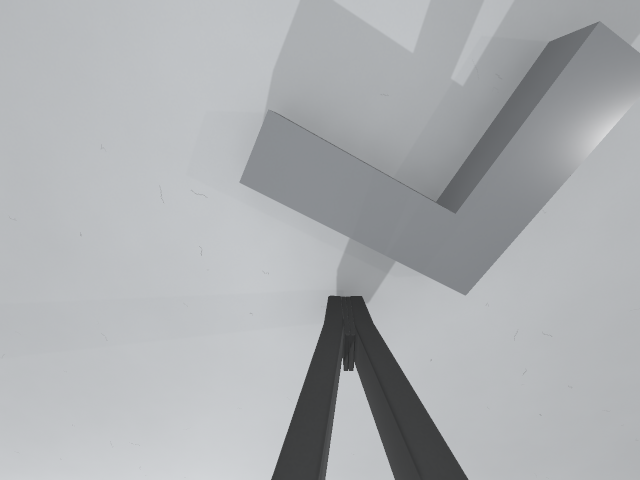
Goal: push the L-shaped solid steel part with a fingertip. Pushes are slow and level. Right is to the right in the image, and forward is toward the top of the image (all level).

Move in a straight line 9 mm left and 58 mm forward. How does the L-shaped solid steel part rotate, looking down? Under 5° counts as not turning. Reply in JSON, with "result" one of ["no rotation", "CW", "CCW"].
{"result": "CW"}

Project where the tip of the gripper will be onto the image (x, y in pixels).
(327, 190)

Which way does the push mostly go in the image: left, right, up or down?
up
